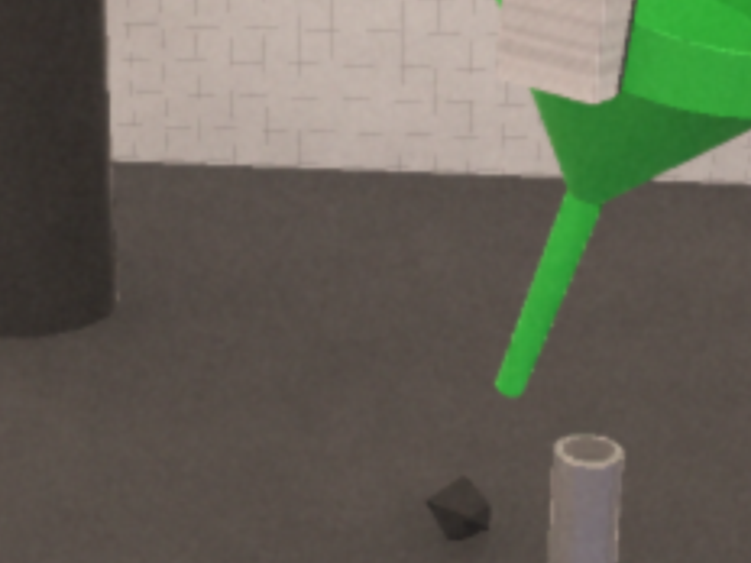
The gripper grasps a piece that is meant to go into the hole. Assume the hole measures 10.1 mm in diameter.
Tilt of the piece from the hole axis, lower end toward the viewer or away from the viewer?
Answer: away
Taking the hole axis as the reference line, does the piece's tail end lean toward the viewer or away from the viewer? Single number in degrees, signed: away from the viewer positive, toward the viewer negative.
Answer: -14
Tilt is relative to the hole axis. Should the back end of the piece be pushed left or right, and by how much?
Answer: Left, 16°
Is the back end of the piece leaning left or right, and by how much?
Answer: Right, 16°
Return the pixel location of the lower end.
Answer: [509, 387]
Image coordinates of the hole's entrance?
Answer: [588, 449]
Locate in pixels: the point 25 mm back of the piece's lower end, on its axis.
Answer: [550, 284]
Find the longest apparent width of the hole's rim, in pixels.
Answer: 53
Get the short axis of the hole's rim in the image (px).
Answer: 24
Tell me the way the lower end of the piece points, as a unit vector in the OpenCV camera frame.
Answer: [-0.25, 0.80, 0.55]
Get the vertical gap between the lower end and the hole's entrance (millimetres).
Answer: 11.7
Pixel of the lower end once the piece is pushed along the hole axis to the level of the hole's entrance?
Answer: [507, 442]
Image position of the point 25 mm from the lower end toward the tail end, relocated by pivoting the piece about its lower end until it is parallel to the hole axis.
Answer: [514, 264]
